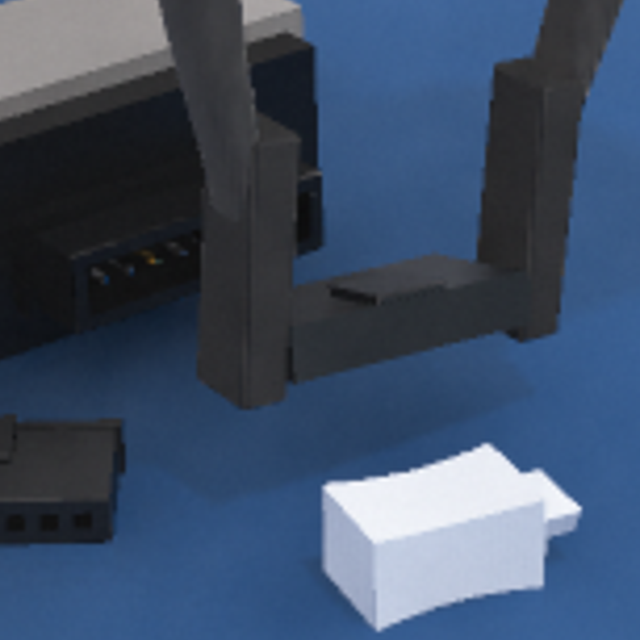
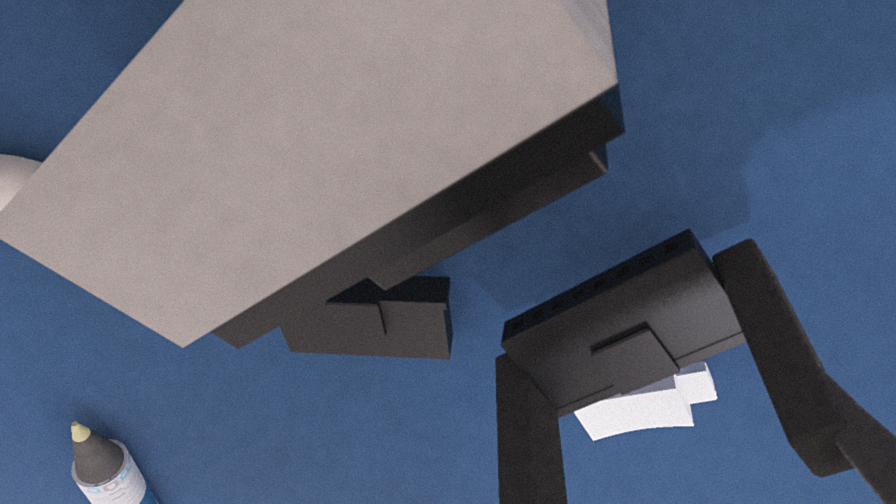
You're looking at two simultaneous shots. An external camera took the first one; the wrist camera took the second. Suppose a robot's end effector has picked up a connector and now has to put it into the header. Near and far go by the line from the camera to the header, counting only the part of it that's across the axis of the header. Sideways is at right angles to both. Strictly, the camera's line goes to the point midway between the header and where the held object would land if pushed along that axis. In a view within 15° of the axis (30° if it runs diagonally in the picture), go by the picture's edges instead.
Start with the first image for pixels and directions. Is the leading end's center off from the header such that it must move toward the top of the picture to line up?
no
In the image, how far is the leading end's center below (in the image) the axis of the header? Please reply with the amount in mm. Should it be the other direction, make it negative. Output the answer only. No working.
-2
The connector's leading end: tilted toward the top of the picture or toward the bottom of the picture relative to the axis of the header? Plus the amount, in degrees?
down, 9.9°
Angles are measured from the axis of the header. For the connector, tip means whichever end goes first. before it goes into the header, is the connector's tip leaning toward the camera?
no
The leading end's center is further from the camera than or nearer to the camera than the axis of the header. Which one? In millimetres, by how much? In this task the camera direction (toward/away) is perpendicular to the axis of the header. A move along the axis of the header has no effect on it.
further, 3 mm
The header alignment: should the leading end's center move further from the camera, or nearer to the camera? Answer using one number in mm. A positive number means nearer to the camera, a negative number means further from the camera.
3
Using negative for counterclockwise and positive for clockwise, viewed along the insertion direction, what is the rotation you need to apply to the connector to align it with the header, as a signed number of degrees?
-6.0°
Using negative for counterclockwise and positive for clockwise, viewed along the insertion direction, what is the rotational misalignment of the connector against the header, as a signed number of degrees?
+6.0°
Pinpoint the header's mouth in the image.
(202, 252)
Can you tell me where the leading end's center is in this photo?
(325, 303)
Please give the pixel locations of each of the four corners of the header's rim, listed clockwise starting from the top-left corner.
(86, 267), (310, 190), (312, 238), (90, 317)
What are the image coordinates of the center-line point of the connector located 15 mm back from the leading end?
(393, 320)
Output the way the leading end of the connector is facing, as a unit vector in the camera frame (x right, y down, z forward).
[-0.59, -0.26, 0.76]
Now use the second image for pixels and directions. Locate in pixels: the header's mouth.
(487, 213)
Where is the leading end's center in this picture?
(589, 288)
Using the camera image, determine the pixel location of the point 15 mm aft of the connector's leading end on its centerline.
(635, 349)
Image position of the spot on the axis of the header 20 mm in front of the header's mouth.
(561, 286)
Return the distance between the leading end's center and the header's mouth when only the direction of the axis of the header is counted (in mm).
23 mm
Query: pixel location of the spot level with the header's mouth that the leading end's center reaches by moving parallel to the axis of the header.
(506, 202)
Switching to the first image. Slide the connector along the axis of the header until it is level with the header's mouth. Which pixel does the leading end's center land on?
(224, 245)
